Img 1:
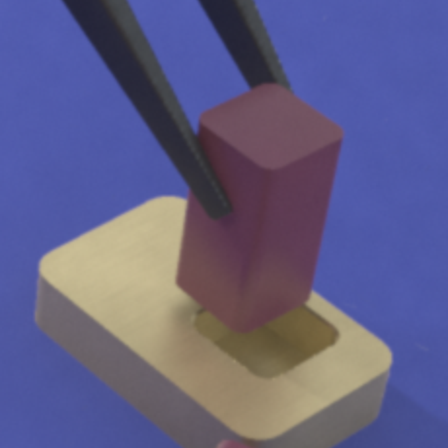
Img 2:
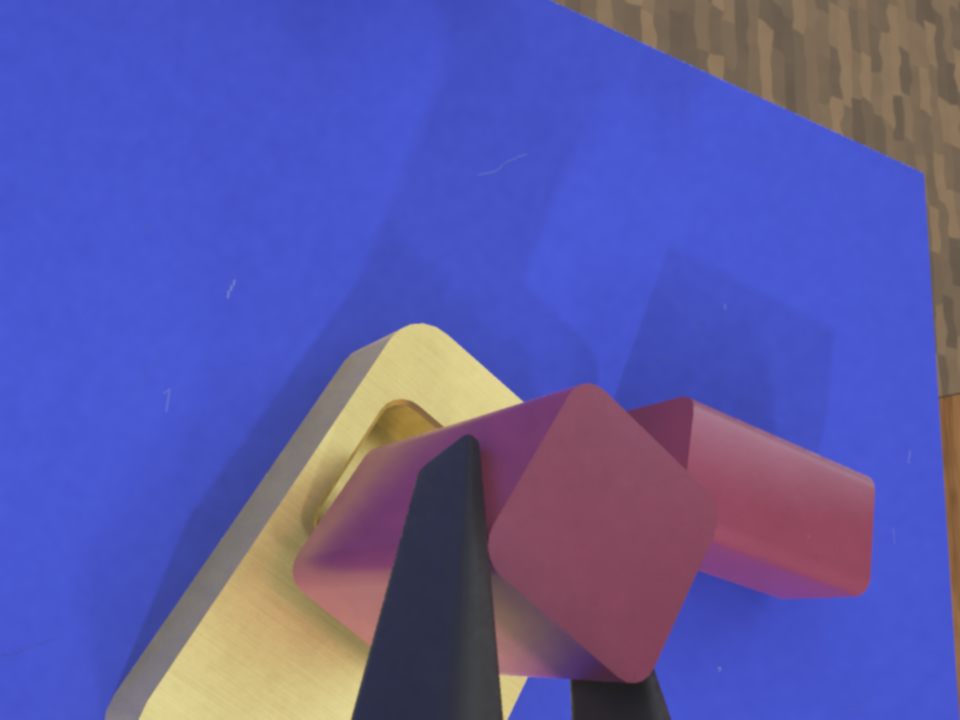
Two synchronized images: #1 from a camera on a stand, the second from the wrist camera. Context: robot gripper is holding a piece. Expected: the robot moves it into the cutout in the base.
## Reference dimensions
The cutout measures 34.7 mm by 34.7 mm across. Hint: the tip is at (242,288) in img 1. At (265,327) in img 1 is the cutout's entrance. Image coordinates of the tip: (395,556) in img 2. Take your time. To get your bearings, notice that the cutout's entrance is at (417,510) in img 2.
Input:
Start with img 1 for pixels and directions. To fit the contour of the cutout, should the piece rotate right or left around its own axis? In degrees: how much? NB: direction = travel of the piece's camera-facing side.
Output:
Right, 2 degrees
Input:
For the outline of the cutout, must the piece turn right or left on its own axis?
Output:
Right
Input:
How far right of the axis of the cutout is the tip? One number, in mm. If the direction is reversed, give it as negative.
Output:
-9.1
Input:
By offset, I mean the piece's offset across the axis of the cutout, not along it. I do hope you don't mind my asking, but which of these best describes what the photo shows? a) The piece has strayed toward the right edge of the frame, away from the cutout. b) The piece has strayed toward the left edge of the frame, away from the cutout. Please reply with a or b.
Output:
b
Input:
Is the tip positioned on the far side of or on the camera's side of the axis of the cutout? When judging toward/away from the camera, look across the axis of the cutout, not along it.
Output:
Far side
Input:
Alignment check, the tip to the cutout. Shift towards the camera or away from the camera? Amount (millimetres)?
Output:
Towards, 9.4 mm
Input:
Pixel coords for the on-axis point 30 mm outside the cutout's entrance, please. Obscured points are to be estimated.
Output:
(278,256)
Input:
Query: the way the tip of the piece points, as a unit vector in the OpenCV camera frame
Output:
[0.01, 0.76, 0.65]
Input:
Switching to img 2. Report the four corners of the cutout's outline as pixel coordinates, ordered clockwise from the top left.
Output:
(397,392), (514,492), (439,631), (308,530)
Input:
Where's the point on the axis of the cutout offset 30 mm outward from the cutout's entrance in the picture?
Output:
(499,494)
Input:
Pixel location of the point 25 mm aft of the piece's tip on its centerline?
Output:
(463,548)
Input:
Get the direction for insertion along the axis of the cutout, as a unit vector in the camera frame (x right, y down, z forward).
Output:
[-0.54, 0.21, 0.82]
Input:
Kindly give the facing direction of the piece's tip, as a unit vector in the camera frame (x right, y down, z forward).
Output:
[-0.54, 0.21, 0.82]
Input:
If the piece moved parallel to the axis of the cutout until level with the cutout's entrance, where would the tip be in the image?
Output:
(379,558)
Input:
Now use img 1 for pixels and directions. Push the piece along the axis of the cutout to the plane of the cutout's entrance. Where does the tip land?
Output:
(239,303)
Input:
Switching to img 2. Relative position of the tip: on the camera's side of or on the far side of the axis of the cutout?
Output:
Camera's side
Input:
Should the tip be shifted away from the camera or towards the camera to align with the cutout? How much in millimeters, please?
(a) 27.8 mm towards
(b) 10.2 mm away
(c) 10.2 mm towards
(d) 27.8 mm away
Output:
b
